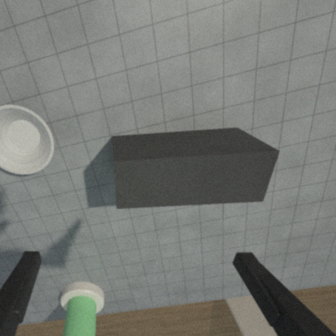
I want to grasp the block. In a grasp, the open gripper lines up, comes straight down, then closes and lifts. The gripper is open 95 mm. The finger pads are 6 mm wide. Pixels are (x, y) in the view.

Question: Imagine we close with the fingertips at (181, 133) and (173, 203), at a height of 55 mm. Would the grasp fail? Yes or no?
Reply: No
